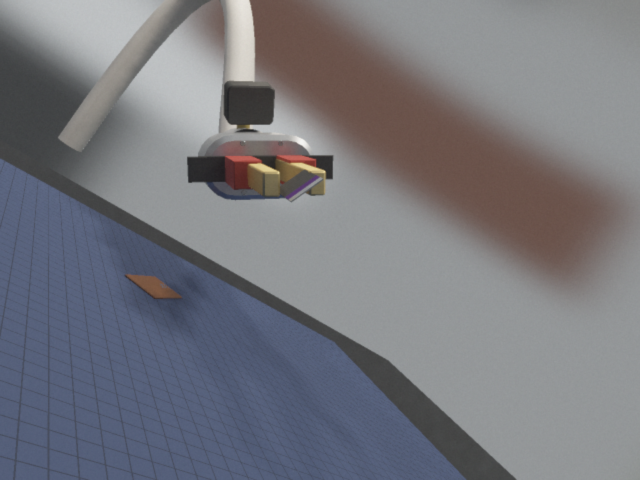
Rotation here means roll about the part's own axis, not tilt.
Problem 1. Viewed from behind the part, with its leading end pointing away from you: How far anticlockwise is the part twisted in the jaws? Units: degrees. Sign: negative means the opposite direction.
-31
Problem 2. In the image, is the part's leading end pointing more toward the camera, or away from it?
toward
